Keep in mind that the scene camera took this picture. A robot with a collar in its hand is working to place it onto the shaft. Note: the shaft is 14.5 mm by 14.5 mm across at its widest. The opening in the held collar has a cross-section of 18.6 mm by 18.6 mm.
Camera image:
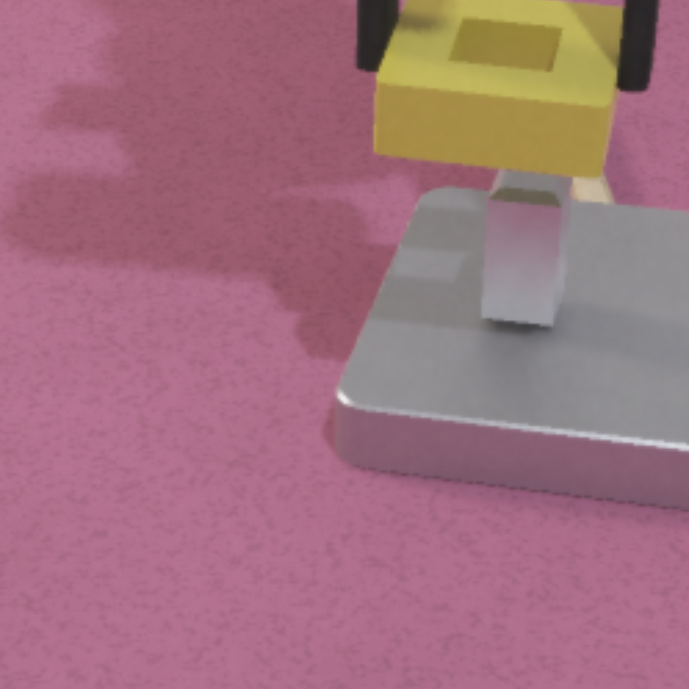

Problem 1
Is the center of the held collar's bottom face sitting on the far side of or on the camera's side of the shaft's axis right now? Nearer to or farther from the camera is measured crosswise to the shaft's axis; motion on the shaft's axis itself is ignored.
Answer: Camera's side
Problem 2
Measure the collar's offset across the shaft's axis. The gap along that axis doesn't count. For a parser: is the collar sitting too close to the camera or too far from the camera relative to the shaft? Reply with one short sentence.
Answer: It is too close to the camera.
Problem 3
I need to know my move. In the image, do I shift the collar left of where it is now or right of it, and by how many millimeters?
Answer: Right of it, 6.5 mm
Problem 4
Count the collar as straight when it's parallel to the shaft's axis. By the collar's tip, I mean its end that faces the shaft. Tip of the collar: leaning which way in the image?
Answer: Left
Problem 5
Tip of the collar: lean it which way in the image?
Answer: Right
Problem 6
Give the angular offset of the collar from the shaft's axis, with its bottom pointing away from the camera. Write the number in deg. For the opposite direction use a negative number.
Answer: 2
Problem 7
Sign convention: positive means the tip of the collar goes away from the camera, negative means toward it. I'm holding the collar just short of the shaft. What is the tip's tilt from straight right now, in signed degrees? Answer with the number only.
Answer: 2
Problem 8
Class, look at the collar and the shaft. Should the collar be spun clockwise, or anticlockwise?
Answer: clockwise
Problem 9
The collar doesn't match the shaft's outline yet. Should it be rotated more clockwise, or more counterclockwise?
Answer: It should be rotated more clockwise.
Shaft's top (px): (531, 177)
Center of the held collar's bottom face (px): (500, 115)
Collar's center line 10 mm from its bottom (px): (504, 65)
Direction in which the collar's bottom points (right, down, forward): [-0.02, 0.75, 0.66]
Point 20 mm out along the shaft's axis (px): (537, 79)
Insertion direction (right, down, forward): [0.00, 0.77, 0.63]
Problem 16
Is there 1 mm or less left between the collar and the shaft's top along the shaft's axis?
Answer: No
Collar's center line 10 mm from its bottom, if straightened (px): (503, 64)
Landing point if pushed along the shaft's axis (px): (495, 200)
